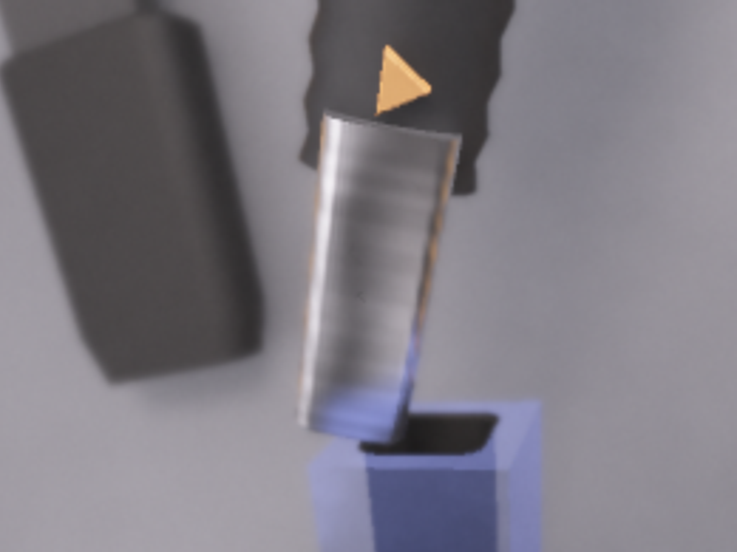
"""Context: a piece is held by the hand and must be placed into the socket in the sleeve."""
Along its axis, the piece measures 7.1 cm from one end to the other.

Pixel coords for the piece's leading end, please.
(353, 411)
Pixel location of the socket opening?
(430, 432)
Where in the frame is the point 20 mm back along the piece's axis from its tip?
(405, 56)
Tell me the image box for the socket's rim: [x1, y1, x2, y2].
[357, 413, 498, 453]
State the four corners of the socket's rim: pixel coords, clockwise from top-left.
(390, 413), (498, 413), (475, 453), (357, 452)
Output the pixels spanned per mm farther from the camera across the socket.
5.2
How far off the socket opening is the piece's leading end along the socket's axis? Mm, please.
1.5 mm
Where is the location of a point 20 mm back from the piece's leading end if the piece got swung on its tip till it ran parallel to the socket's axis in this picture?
(313, 46)
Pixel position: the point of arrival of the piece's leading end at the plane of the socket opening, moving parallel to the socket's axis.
(356, 433)
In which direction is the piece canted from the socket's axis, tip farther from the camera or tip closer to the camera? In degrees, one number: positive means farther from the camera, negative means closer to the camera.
12
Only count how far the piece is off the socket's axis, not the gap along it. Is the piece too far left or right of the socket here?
left
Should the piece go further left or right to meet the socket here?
right
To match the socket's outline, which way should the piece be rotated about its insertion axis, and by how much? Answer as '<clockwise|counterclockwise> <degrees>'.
clockwise 11
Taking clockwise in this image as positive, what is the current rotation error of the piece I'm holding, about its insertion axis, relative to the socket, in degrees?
-11°
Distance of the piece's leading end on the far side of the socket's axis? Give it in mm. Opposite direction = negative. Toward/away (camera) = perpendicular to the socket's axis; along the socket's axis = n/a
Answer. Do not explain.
1.1
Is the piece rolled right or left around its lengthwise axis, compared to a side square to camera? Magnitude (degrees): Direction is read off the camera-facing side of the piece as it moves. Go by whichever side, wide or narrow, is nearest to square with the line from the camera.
Left, 3°
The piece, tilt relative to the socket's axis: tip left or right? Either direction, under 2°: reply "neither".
Left
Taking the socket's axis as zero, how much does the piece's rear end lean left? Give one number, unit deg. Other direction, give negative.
-14
